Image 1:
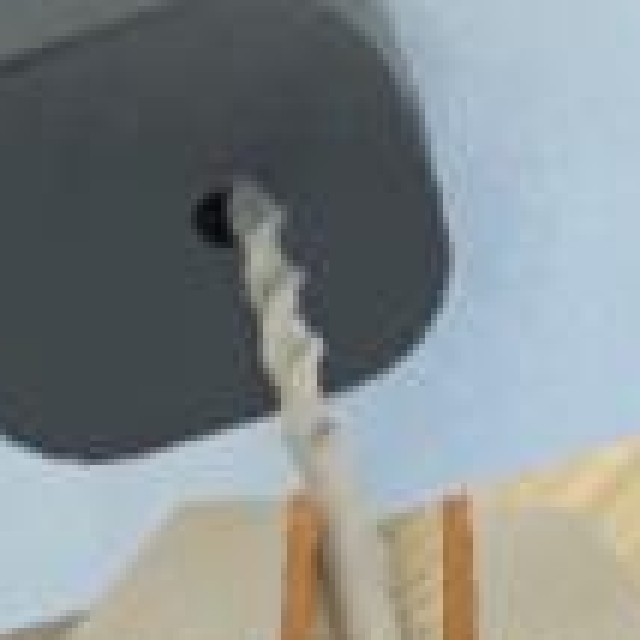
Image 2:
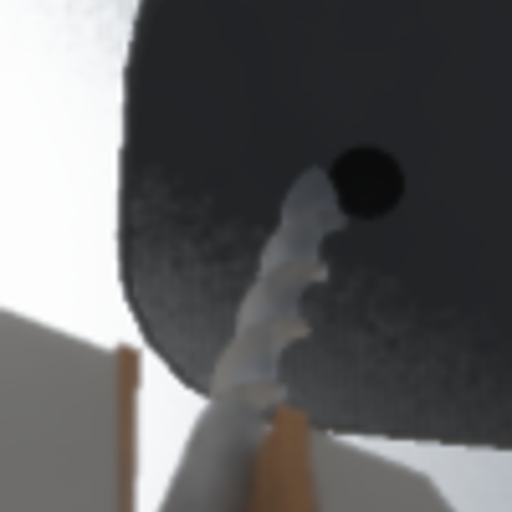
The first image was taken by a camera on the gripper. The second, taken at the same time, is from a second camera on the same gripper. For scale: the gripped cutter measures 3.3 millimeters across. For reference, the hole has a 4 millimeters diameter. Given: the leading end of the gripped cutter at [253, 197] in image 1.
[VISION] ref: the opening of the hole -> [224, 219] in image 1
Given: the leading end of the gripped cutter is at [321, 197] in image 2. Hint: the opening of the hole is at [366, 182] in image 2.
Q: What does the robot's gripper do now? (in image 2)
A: Tilt the gripped cutter's tail end 5.2 degrees right and 2.4 degrees farther from the camera, pivoting on its leading end. Shift the gripped cutter 2.3 mm right and 0.9 mm closer to the camera. Then guide it straight in.
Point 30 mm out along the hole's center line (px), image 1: [225, 477]
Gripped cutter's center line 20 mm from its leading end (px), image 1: [295, 356]
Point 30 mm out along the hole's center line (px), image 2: [359, 419]
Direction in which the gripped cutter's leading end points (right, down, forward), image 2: [0.21, -0.11, 0.97]
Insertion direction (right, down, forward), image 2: [0.12, -0.16, 0.98]
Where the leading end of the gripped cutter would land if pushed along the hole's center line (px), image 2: [321, 195]
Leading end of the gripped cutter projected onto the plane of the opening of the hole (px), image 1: [253, 195]
